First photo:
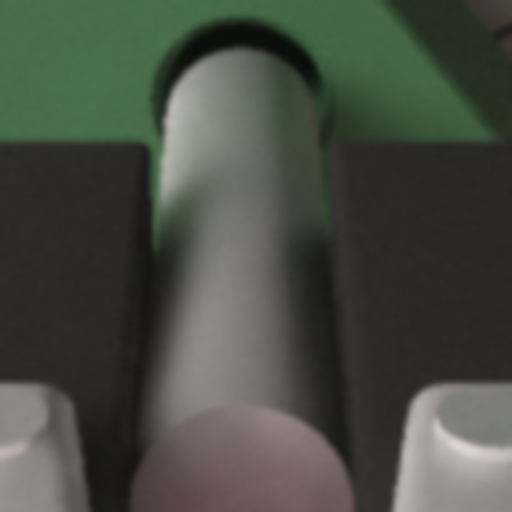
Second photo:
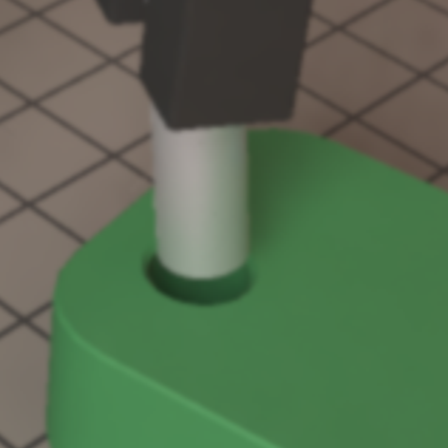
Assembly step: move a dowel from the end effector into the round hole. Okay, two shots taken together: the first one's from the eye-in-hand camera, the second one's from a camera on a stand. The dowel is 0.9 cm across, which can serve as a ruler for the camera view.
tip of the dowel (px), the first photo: [241, 120]
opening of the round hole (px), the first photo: [243, 103]
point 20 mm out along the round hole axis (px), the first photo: [217, 250]
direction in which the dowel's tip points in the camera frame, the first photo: [0.00, -0.28, 0.96]
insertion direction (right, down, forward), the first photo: [0.07, -0.37, 0.93]
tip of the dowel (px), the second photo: [203, 249]
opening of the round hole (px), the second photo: [199, 266]
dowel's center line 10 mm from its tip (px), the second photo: [200, 165]
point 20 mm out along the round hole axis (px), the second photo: [217, 101]
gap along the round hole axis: 2.2 mm
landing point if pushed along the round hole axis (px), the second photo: [201, 266]
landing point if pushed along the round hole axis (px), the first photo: [244, 106]
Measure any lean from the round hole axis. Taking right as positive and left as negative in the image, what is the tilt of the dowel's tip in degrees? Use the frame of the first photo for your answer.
-3°
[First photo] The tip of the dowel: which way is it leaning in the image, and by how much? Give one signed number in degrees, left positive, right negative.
3°
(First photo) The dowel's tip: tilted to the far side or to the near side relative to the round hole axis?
far side
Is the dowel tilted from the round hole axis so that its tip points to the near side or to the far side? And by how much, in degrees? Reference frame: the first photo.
6° to the far side
